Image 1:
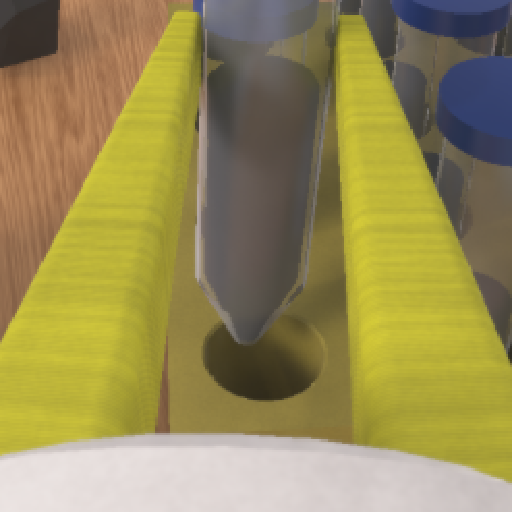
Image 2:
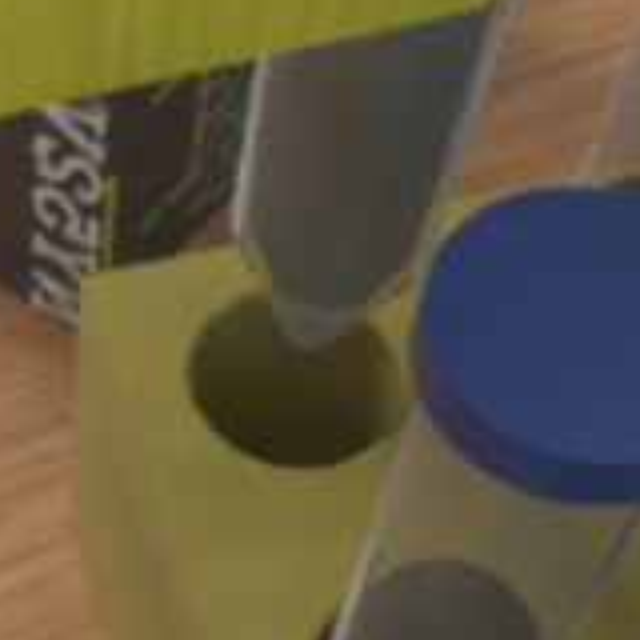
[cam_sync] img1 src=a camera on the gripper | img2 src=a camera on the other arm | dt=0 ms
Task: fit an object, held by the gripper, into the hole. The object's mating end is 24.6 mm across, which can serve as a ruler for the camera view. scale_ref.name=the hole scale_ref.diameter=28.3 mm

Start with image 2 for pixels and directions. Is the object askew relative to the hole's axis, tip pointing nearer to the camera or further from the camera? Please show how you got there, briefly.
If it were straight, the object would be seen about 38° from end-on
It's seen about 36° from end-on
Its tail end leans 38 - 36 = 2° nearer to the camera, so its tip points further from the camera
Final answer: further
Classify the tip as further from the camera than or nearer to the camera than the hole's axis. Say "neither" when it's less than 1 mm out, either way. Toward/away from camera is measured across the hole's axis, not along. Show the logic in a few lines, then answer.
Image 2: tip at [308, 330], hole at [297, 376]
Image 1: tip at [246, 335], hole at [264, 352]
Let g be the gap along the axis, d the offset away from image 2's camera, and s the offset to the right in image 2
s ≈ 0.1 mm
In image 2 it looks 6.2 mm out along the axis: 0.59 g + 0.81 d = 6.2
In image 1 it looks -4.5 mm across the axis (right is positive): -0.92 d + 0.4 s = -4.5
Solving: g = 3.7 mm, d = 4.9 mm
Final answer: further
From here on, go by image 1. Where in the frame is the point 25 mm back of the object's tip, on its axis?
[251, 262]
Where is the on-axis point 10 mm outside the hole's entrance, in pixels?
[265, 325]
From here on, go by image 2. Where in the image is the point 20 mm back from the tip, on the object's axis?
[331, 235]
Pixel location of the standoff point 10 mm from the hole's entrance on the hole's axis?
[307, 330]
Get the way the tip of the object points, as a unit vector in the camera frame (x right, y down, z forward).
[-0.03, 0.42, 0.91]
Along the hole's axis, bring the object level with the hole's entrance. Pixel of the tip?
[304, 347]
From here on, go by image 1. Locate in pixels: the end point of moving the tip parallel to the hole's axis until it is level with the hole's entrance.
[246, 345]
